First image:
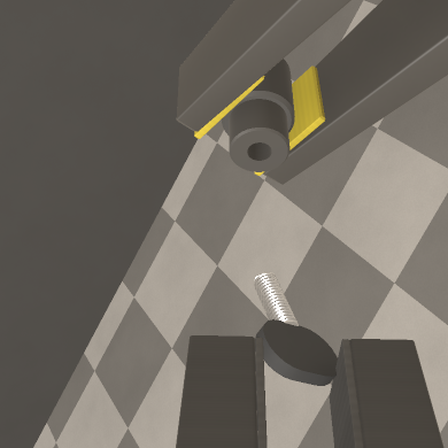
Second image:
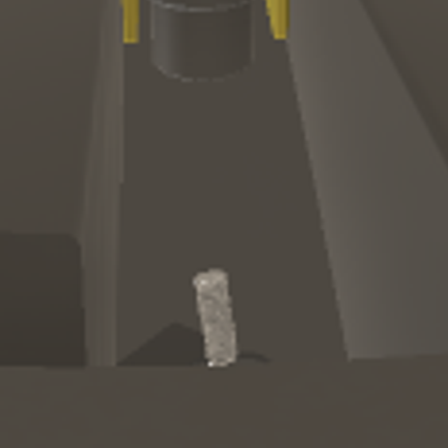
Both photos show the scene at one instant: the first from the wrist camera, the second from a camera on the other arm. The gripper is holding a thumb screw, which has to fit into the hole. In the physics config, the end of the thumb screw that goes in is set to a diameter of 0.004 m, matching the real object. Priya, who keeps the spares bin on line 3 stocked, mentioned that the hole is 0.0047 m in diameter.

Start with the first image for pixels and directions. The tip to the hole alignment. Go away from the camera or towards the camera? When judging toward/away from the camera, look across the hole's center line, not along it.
towards
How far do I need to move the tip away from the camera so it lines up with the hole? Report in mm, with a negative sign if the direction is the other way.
-1.1
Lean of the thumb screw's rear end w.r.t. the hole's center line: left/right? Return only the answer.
right
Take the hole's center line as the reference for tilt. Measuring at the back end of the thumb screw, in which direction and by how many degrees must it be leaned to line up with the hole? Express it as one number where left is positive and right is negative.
+16.4°
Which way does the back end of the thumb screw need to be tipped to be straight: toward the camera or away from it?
The back end needs to be tipped away from the camera.
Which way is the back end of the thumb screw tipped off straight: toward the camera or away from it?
The back end is tipped toward the camera.
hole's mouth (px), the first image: [259, 151]
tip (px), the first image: [264, 279]
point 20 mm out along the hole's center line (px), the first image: [262, 231]
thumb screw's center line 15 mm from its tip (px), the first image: [295, 349]
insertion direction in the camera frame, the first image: [0.01, -0.68, 0.74]
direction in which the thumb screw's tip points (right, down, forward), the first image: [-0.27, -0.56, 0.78]
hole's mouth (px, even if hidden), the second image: [203, 60]
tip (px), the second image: [209, 276]
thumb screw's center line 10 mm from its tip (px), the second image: [221, 350]
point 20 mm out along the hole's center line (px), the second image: [204, 213]
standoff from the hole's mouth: 29.6 mm
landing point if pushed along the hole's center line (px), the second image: [208, 56]
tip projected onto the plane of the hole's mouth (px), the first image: [259, 156]
